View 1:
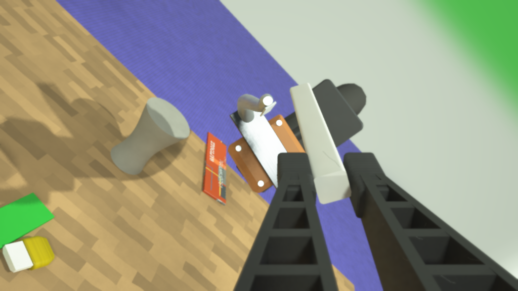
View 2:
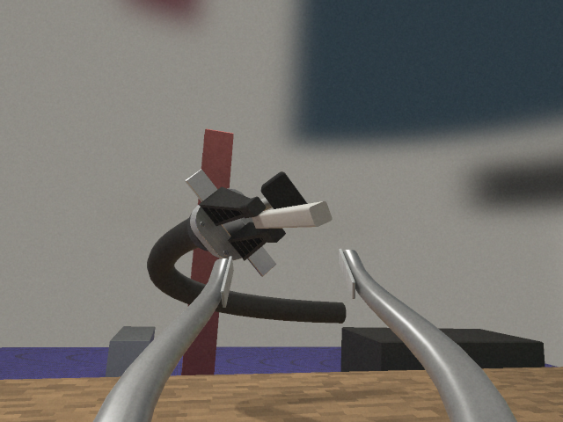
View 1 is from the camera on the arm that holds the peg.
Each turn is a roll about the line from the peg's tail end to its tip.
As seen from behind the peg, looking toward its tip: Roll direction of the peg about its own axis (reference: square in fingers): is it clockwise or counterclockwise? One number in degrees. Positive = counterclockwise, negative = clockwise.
18
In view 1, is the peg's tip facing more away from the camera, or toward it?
away
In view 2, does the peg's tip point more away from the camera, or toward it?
toward
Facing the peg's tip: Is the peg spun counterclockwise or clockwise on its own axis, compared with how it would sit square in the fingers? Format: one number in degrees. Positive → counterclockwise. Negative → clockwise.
-18
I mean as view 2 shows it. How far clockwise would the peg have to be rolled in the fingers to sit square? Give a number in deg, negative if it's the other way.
-18
